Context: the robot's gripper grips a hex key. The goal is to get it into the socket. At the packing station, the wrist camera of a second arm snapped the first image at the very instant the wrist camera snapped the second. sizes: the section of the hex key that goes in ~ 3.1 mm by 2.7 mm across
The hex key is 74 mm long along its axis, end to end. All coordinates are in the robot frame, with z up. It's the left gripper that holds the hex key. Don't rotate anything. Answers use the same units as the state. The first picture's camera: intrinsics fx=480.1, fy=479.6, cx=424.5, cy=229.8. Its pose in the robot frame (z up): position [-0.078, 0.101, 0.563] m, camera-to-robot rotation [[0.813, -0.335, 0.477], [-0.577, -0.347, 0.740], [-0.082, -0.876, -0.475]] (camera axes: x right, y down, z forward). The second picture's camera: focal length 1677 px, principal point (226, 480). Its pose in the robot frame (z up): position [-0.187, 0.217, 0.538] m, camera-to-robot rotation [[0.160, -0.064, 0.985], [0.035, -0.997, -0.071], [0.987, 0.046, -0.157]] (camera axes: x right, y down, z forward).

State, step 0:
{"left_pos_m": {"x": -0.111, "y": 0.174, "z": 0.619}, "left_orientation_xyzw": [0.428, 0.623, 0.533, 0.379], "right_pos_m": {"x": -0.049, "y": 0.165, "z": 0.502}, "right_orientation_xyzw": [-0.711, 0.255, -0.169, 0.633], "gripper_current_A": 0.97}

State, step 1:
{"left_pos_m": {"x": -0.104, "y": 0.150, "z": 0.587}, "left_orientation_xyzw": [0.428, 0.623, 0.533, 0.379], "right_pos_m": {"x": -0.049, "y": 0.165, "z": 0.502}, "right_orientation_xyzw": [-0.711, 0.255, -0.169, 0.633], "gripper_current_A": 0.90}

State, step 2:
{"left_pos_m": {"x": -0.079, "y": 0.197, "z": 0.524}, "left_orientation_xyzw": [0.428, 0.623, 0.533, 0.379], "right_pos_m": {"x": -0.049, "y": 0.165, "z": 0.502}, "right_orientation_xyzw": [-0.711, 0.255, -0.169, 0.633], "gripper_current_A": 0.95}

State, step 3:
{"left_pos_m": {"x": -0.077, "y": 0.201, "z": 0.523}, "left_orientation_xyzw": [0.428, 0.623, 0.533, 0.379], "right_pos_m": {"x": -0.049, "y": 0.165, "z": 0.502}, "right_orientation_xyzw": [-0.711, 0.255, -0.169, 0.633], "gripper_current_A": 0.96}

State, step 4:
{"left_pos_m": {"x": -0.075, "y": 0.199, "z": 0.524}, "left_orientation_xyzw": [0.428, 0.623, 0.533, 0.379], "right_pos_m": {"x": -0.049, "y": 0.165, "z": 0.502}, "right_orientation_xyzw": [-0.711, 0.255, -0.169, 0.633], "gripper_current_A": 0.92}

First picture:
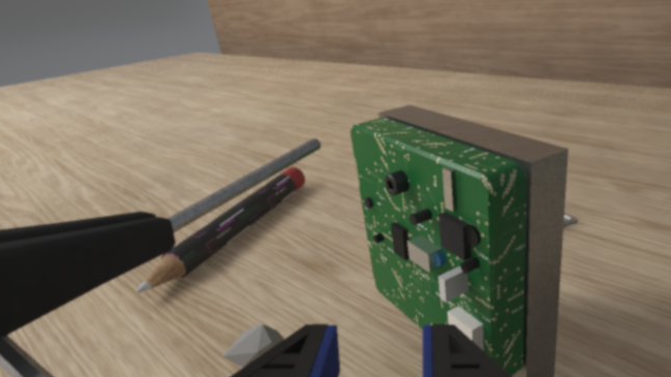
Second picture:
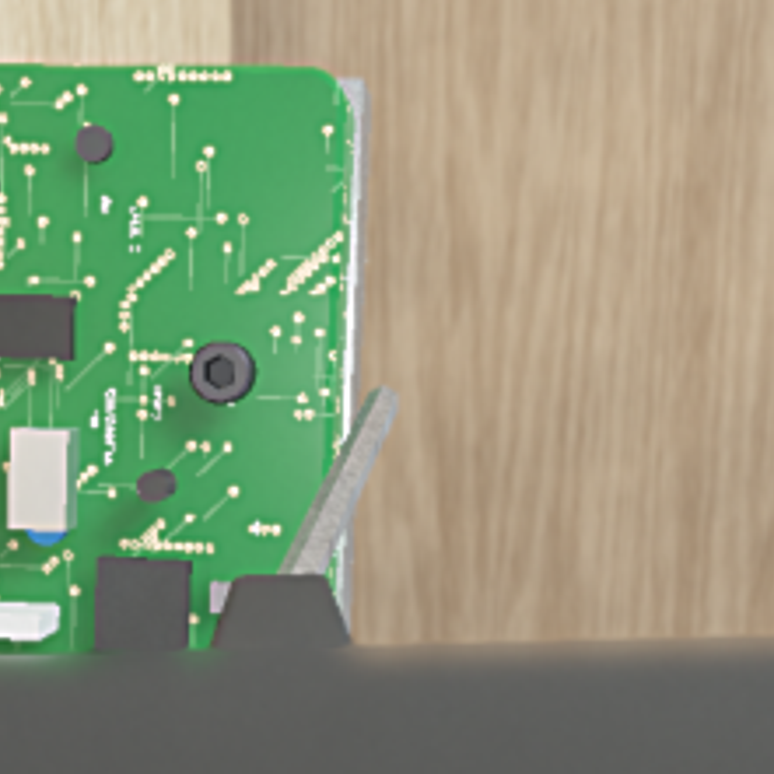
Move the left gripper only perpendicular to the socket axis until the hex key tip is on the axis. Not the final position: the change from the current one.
{"x": 0.000, "y": 0.002, "z": -0.018}

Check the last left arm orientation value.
[0.428, 0.623, 0.533, 0.379]
